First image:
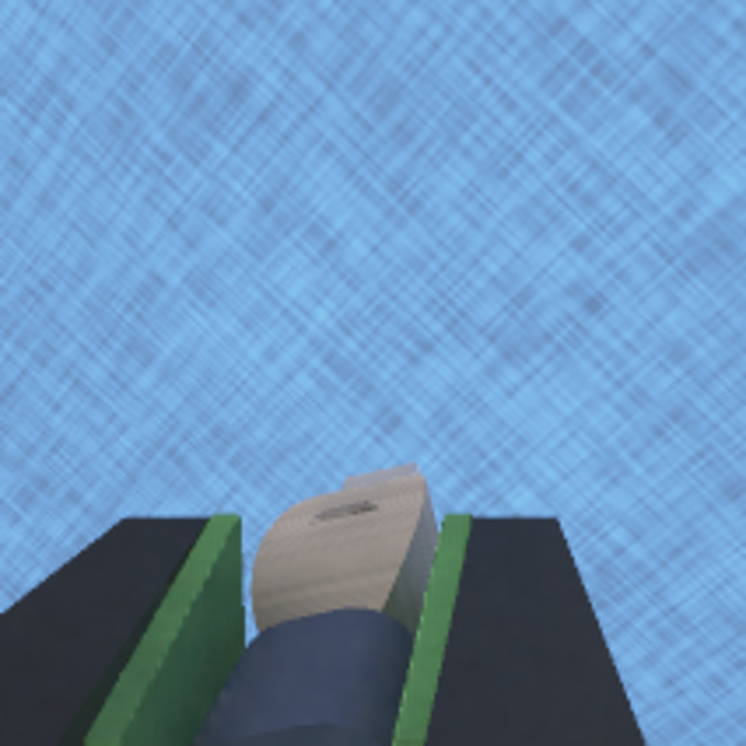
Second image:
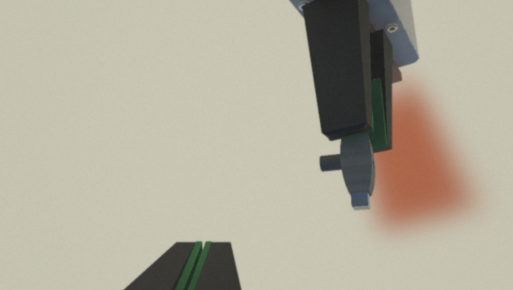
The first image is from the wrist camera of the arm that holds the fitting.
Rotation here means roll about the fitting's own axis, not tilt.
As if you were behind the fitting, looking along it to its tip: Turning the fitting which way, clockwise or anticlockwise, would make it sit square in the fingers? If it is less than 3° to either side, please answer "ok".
Clockwise
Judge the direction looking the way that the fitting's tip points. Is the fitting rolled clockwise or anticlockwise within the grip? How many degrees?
Anticlockwise, 13°
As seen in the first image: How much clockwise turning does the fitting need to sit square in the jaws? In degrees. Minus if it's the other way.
13
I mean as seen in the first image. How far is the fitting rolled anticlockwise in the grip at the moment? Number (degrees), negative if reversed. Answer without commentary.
13
